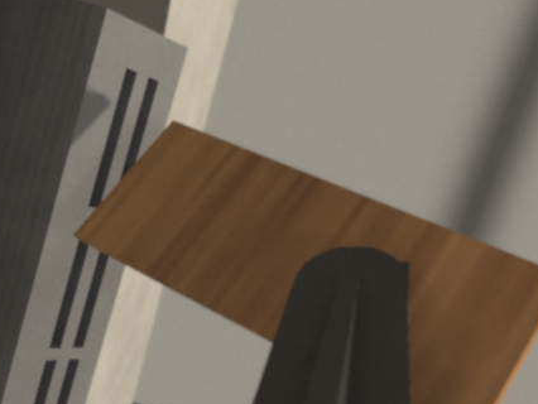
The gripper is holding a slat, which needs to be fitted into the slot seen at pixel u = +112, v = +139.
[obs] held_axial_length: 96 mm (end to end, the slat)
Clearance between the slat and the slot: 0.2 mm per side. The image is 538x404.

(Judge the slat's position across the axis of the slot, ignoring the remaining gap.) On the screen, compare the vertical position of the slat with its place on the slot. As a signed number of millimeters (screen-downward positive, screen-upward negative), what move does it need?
-7 mm

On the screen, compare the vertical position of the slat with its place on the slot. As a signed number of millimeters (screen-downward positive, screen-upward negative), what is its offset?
+7 mm

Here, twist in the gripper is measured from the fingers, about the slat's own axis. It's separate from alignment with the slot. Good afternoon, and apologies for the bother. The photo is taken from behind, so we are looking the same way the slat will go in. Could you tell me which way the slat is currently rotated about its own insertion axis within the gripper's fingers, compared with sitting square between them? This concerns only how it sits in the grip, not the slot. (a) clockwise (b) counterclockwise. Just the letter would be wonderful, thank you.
b

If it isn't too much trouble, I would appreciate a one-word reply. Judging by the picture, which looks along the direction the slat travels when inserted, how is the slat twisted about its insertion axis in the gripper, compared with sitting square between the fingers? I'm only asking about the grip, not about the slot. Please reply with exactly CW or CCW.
CCW

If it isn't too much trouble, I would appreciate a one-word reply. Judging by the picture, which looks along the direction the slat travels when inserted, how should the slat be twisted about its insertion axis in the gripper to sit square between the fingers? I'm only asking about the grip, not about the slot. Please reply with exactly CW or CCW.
CW

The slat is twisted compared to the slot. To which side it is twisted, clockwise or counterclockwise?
Clockwise

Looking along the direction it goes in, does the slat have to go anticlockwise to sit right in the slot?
Yes

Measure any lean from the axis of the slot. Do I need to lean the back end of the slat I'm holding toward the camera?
Yes.

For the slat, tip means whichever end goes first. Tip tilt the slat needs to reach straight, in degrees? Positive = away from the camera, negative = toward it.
+3°

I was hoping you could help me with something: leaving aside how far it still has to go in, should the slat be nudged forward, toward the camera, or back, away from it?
back
